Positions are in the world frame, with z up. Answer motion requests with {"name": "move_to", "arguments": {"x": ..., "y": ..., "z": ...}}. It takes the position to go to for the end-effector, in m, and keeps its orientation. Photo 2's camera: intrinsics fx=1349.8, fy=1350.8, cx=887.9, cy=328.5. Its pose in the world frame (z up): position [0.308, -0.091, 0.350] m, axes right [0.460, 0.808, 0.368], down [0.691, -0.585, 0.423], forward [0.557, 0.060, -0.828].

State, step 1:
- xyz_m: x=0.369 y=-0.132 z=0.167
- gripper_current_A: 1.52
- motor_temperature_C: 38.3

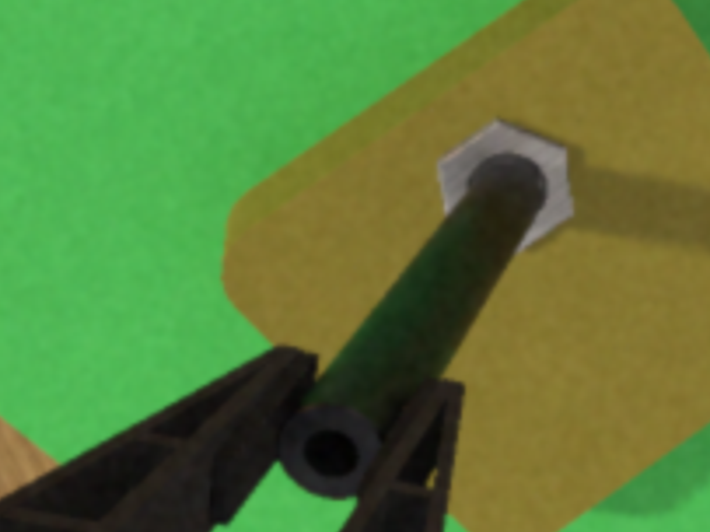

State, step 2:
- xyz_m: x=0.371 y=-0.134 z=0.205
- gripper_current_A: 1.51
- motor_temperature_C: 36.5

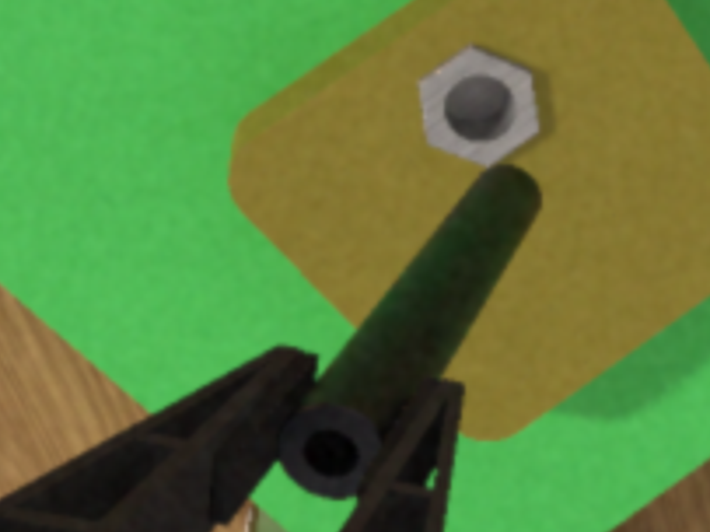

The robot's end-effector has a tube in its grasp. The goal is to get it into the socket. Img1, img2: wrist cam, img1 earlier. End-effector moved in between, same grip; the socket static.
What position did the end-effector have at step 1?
x=0.369 y=-0.132 z=0.167
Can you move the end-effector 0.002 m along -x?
{"name": "move_to", "arguments": {"x": 0.369, "y": -0.134, "z": 0.205}}
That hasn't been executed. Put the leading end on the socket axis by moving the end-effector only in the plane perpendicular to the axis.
{"name": "move_to", "arguments": {"x": 0.369, "y": -0.132, "z": 0.205}}
